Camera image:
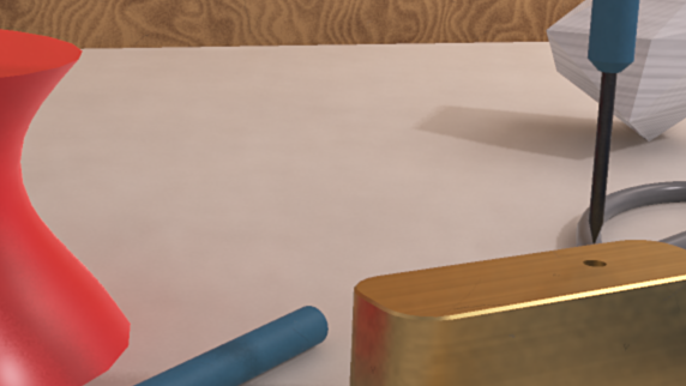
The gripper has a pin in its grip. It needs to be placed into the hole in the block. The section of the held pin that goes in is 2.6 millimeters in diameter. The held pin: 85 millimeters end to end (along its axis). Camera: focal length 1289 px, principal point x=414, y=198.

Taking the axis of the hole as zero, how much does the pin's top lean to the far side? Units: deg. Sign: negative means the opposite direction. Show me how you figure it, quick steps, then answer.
If it were straight, the pin would be seen about 74° from end-on
It's seen about 74° from end-on
Its top leans 74 - 74 = 0°
Answer: 0
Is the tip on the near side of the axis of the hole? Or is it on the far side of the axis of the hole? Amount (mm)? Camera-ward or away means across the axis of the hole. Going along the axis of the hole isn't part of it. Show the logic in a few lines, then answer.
Tip at x=593, y=243, hole at x=594, y=263
Gap along the axis ≈ 2.2 mm
Pushed straight in, it lands at x=592, y=255
Its miss has a component of 7.7 px to the far side
Scale that way ≈ 1.64 px/mm
Offset = 7.7 / 1.64 = 4.7 mm
Answer: 4.7 mm to the far side
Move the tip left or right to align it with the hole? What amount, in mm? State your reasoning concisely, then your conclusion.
Tip at x=593, y=243, hole at x=594, y=263
Gap along the axis ≈ 2.2 mm
Pushed straight in, it lands at x=592, y=255
Its miss has a component of 2.8 px left
Scale that way ≈ 5.87 px/mm
Offset = 2.8 / 5.87 = 0.5 mm
Answer: 0.5 mm right
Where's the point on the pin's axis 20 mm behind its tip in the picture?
x=604, y=130
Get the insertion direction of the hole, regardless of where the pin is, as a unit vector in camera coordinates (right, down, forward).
[-0.05, 0.97, 0.25]
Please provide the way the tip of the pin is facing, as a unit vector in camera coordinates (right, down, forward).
[-0.05, 0.97, 0.25]
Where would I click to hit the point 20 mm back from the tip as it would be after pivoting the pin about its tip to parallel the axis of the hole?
x=604, y=130
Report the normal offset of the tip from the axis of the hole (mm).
4.7
